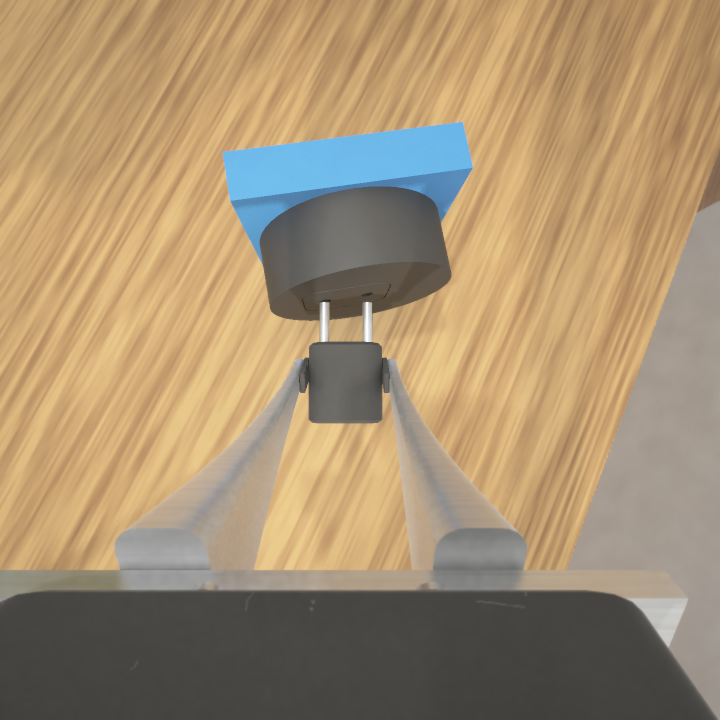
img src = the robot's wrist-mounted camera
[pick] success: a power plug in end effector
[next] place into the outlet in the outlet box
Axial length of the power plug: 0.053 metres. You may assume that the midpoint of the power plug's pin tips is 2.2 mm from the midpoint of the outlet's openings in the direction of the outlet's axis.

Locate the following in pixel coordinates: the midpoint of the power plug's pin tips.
(345, 302)

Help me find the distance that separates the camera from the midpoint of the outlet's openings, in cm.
18.1 cm

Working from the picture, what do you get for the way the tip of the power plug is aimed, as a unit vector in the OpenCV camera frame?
[0.00, -1.00, 0.08]

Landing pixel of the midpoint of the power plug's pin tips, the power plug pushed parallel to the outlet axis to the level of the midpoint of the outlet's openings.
(344, 297)

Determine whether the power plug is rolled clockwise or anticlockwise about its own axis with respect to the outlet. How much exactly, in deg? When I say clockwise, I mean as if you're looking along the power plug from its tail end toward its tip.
Anticlockwise, 4 degrees

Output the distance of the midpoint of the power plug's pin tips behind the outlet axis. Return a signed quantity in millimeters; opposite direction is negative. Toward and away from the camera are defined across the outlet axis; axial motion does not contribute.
-1.1

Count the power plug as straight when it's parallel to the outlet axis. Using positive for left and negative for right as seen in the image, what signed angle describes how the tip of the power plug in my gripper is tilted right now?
-10°
